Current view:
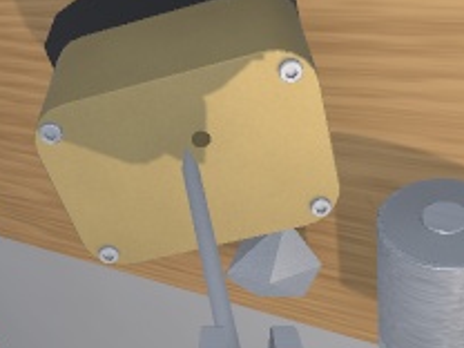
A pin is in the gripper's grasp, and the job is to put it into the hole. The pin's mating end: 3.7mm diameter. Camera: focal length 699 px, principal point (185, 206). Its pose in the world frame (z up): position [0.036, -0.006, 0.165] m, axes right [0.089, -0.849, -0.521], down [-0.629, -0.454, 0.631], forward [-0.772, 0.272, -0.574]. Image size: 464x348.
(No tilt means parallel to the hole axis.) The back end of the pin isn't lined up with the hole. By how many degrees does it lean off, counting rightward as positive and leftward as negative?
+9.1°
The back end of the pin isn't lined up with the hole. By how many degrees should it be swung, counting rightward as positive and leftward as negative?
-9.1°
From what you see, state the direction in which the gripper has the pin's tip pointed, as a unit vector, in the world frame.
[0.04, 0.66, -0.75]
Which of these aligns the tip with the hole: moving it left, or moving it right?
right
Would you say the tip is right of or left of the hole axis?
left
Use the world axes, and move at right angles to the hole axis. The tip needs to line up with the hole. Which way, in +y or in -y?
-y
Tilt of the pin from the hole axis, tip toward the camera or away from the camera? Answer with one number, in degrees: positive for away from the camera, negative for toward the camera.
-16.6
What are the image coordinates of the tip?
(185, 148)
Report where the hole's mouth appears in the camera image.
(201, 139)
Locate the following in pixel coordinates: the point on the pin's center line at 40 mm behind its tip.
(221, 310)
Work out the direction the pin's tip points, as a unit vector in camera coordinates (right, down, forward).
[-0.16, -0.80, 0.58]
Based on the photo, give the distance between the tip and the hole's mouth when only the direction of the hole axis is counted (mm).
4.7 mm
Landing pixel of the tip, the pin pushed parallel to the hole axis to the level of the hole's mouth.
(185, 137)
